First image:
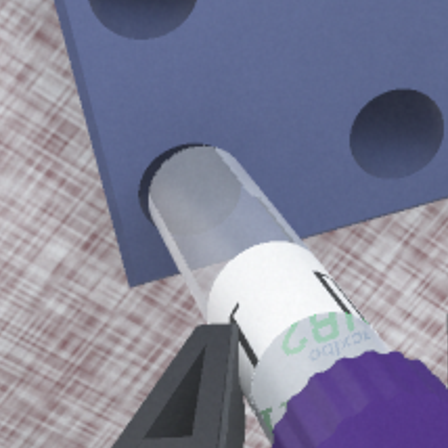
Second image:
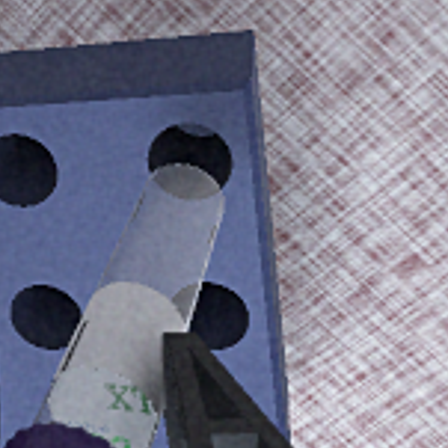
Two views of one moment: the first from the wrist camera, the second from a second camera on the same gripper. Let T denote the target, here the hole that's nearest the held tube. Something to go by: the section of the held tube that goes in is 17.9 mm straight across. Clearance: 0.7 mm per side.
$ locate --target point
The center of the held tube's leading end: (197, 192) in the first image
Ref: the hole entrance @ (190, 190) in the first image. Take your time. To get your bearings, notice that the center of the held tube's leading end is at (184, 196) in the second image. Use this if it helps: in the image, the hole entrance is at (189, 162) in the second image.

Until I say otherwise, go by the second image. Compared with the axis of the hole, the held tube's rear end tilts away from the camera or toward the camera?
Away
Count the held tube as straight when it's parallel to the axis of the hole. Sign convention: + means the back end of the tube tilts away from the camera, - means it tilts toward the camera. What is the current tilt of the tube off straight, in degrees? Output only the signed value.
+7
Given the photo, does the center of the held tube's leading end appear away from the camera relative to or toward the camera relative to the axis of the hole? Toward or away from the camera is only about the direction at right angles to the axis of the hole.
Away
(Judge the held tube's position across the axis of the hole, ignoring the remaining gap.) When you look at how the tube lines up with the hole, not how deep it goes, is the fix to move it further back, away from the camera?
No
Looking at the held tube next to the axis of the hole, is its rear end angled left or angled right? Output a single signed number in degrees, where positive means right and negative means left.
-6
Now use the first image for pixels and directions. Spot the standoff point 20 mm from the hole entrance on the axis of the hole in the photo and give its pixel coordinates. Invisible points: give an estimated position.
(205, 246)
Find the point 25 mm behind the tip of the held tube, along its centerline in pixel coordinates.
(235, 251)
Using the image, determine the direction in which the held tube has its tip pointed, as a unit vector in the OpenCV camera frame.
[-0.35, -0.19, 0.92]
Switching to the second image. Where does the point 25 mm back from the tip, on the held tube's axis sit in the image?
(157, 265)
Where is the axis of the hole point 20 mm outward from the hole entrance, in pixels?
(181, 203)
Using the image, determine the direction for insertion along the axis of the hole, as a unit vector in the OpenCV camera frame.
[0.22, -0.32, 0.92]
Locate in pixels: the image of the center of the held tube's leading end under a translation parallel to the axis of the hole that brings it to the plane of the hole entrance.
(187, 179)
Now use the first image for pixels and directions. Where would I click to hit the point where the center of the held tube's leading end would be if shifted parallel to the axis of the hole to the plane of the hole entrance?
(190, 169)
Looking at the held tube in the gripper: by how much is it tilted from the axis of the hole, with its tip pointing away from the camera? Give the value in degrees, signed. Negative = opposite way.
5
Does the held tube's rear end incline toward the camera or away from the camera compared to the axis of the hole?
Toward
